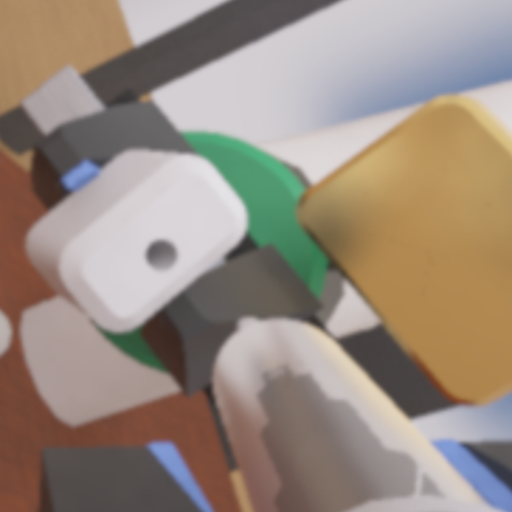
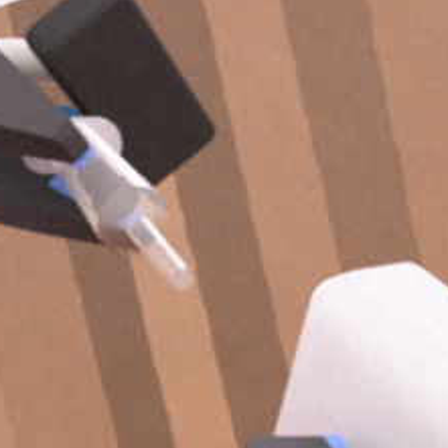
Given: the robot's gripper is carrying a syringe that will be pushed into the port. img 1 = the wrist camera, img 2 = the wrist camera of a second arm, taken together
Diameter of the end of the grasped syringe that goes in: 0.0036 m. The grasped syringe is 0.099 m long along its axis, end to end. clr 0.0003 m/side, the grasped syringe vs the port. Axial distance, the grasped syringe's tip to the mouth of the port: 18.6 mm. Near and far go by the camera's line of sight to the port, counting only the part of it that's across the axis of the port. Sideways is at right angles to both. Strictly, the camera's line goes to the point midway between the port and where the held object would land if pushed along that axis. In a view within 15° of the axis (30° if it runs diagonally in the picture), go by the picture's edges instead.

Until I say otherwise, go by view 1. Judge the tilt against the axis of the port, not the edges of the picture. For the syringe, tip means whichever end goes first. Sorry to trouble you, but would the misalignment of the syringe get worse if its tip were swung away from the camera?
Yes

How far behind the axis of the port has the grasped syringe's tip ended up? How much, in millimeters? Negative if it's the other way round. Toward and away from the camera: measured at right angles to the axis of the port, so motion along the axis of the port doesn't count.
5.7

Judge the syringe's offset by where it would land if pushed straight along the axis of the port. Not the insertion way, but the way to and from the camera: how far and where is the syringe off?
5.7 mm too far from the camera

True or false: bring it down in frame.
False

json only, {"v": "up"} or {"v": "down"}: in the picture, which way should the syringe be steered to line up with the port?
{"v": "up"}

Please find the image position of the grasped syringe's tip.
(249, 330)

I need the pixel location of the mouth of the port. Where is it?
(161, 255)

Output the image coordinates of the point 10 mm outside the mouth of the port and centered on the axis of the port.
(189, 266)

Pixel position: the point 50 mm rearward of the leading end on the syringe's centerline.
(343, 486)

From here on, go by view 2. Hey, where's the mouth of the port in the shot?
(322, 360)

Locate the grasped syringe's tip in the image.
(181, 279)

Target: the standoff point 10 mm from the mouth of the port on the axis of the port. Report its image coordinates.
(269, 305)

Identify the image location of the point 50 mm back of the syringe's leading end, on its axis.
(100, 180)

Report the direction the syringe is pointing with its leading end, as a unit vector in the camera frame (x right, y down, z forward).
[0.20, 0.27, -0.94]

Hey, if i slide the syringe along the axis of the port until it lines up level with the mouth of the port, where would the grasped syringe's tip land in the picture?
(264, 379)

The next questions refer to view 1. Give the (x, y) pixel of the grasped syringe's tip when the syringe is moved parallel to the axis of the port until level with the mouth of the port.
(189, 300)

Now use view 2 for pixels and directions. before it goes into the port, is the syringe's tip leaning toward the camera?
yes
